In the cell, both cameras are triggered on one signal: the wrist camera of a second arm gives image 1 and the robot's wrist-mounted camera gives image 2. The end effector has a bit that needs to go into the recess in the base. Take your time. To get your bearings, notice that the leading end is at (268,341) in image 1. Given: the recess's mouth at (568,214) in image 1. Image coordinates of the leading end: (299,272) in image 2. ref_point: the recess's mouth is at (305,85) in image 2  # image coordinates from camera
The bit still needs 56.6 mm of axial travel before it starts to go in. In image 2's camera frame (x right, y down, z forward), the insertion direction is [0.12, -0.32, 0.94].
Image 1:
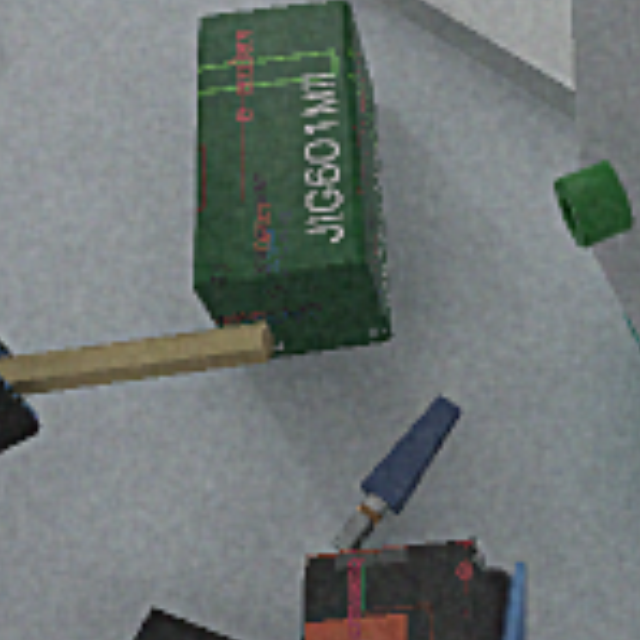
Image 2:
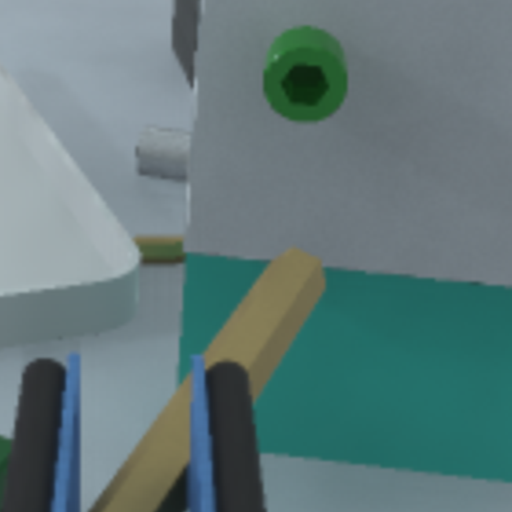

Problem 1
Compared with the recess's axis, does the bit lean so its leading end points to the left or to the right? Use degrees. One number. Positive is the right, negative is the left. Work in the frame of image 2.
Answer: 17
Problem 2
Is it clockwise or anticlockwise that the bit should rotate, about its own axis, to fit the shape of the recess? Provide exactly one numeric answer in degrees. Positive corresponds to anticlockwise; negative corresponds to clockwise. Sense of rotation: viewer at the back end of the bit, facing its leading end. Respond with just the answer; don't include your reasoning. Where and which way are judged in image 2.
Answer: 13
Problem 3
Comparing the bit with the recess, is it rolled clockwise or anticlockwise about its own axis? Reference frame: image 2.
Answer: Clockwise
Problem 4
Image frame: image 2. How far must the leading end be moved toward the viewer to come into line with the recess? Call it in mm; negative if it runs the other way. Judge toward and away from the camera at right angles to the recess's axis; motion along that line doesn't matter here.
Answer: 2.5
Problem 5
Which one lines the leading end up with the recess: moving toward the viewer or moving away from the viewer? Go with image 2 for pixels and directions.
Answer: Toward
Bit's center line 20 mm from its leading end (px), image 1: (150,357)
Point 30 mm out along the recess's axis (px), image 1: (412,276)
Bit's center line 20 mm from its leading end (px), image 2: (243,354)
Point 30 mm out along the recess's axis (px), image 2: (303,162)
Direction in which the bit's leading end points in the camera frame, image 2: [0.40, -0.28, 0.87]
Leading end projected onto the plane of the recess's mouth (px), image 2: (303,99)
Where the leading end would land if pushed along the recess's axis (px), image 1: (569,222)
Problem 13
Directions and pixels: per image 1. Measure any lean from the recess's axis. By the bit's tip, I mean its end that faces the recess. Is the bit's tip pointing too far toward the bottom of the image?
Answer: Yes
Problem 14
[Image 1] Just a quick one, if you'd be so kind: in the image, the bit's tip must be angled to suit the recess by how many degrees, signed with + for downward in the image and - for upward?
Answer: -14°
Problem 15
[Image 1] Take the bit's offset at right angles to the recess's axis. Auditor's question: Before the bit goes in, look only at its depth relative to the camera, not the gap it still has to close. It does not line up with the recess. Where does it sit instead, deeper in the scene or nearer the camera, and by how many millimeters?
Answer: Deeper in the scene, 2.1 mm
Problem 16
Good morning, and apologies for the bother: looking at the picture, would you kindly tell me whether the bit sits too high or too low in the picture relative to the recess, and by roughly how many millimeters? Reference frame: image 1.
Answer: Too low, by 1.3 mm
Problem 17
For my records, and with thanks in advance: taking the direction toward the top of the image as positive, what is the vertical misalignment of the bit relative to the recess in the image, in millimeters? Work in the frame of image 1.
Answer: -1.3 mm
